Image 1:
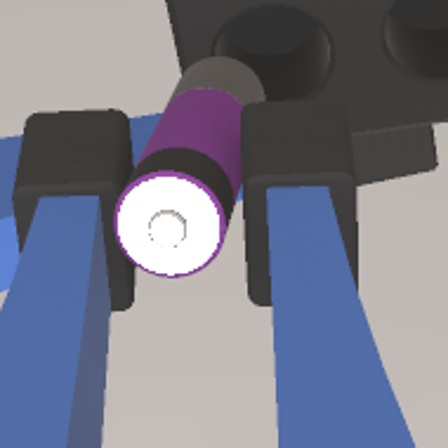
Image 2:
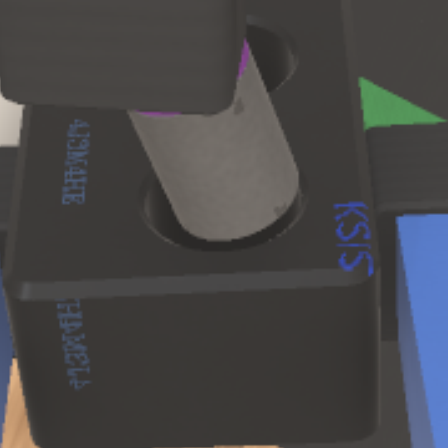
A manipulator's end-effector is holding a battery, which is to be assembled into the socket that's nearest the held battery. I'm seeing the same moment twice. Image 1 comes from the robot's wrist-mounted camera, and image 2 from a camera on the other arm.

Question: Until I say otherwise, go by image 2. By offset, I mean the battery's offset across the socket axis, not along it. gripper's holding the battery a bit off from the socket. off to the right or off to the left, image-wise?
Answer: to the right

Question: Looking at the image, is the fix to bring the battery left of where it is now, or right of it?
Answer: The fix is to bring it left.

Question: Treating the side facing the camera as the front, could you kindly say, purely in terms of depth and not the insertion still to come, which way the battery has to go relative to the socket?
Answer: Toward the back

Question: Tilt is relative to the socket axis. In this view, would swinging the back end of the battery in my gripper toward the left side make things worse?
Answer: Yes

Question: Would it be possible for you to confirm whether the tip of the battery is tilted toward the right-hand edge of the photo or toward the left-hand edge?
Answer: It is tilted toward the right-hand edge.

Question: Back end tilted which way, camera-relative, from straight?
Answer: Toward the camera.
